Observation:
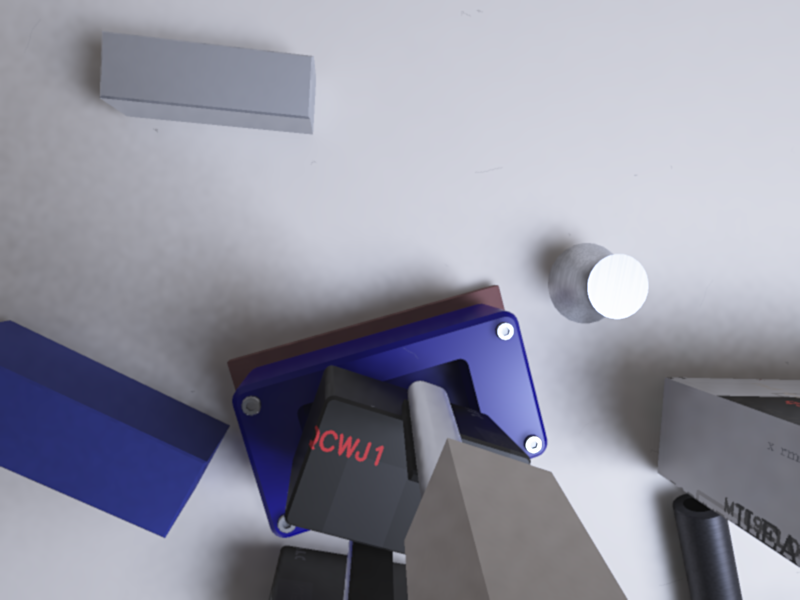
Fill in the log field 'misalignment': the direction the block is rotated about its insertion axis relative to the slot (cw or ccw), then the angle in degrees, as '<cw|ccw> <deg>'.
cw 34.7
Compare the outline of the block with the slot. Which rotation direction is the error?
Clockwise
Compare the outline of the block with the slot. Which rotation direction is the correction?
Counterclockwise
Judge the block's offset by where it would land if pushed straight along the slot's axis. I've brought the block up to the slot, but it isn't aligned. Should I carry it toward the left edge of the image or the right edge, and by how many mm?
The right edge, 1.4 mm
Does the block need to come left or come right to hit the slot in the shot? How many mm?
Right, 1.4 mm
